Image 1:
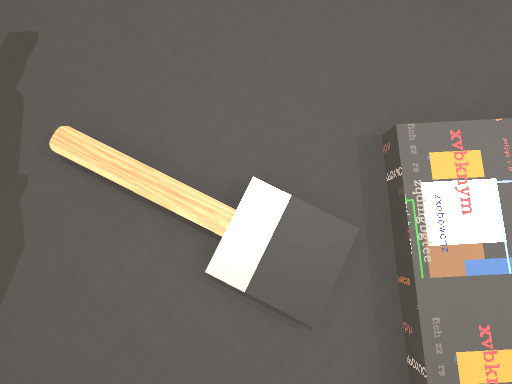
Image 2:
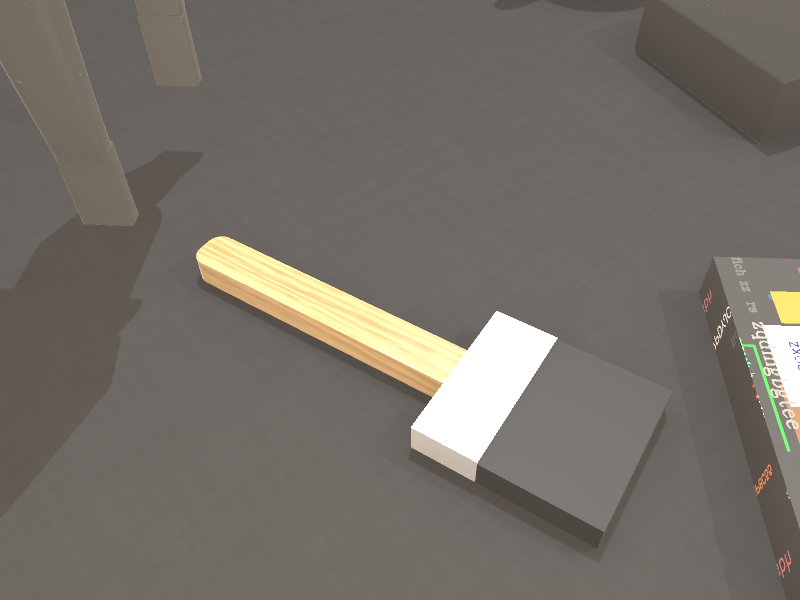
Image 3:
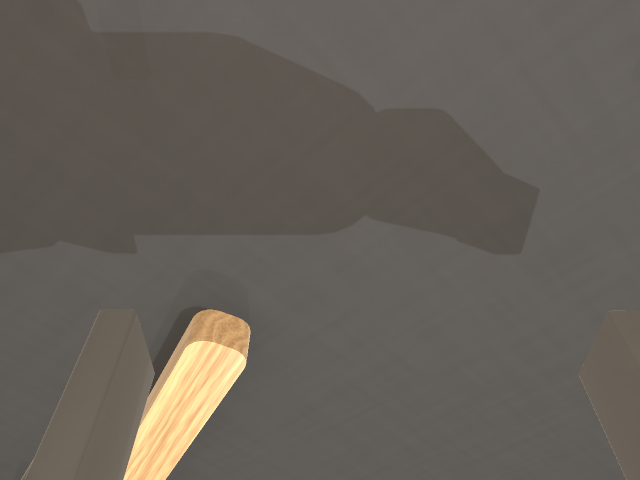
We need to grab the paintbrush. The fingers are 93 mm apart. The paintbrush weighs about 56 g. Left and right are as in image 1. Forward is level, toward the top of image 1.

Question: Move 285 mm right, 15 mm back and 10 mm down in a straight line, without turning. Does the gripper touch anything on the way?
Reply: No.
